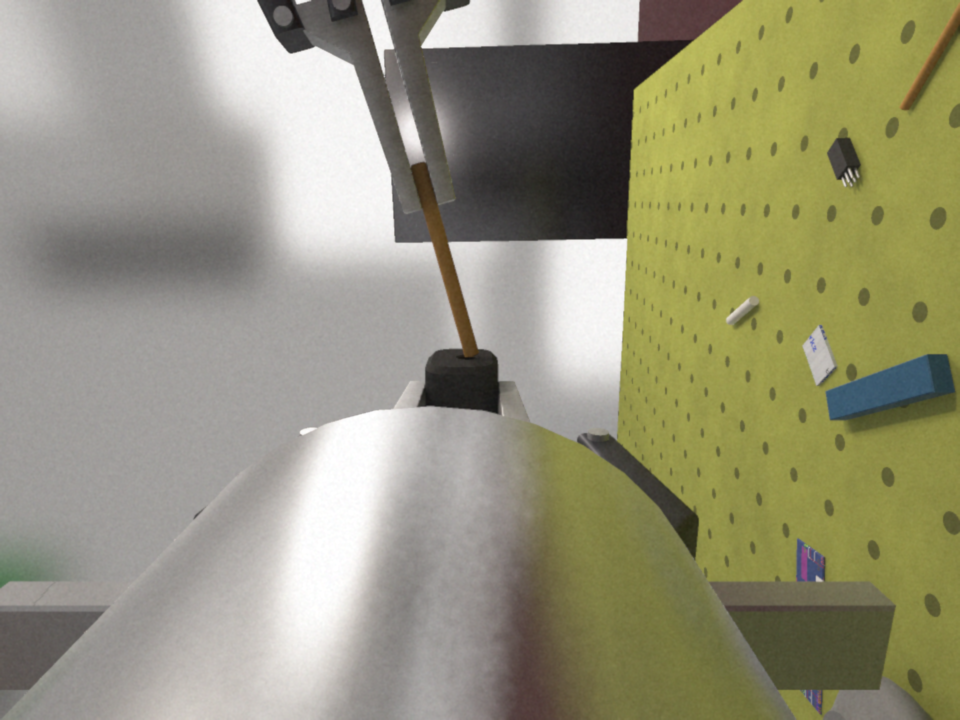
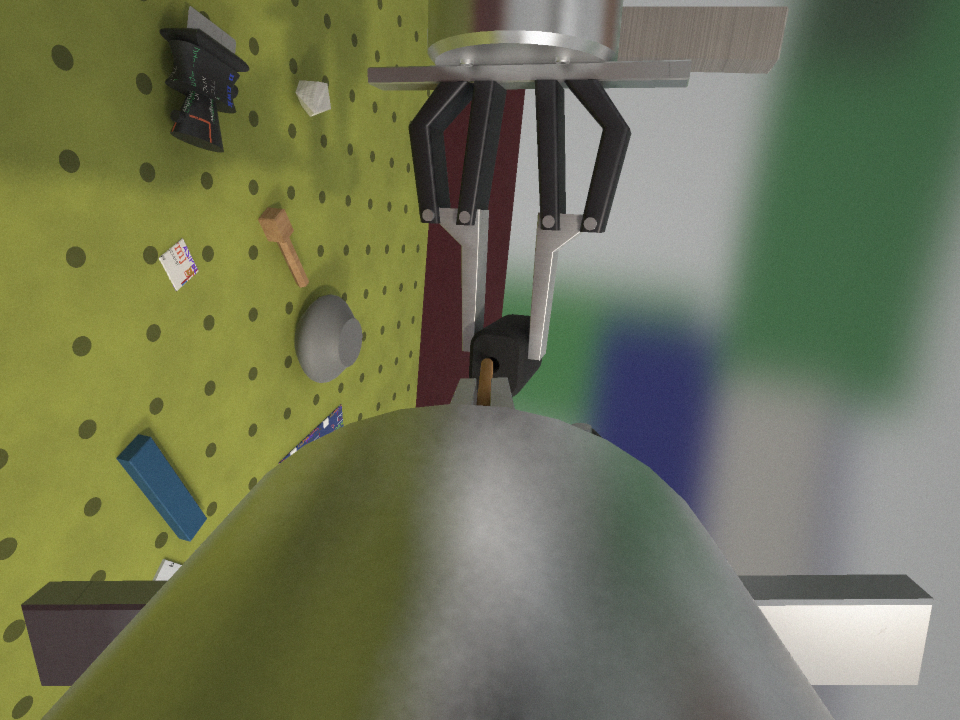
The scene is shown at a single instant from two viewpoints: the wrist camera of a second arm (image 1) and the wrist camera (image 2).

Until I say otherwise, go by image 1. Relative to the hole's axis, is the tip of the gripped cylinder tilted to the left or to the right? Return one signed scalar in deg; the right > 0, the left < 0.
+15.2
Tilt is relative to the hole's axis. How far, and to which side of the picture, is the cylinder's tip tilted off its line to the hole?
15.2° to the right
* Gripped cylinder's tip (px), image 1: [472, 355]
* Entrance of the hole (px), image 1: [467, 357]
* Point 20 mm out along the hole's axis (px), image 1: [467, 292]
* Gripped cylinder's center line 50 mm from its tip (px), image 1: [425, 192]
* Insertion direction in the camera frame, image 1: [0.00, 0.97, 0.24]
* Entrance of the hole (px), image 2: [491, 364]
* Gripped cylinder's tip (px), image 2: [487, 363]
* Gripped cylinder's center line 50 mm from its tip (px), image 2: [484, 404]
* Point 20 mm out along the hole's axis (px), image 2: [475, 377]
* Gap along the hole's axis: 1 mm
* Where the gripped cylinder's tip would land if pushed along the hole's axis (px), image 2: [487, 363]
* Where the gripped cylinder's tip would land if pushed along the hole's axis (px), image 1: [472, 357]
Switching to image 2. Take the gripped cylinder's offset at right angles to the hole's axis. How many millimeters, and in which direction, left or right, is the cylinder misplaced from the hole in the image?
1 mm, left
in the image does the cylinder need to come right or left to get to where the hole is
right
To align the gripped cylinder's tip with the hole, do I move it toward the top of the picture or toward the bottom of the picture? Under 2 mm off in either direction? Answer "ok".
ok
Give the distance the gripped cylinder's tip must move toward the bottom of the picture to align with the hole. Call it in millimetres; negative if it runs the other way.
0
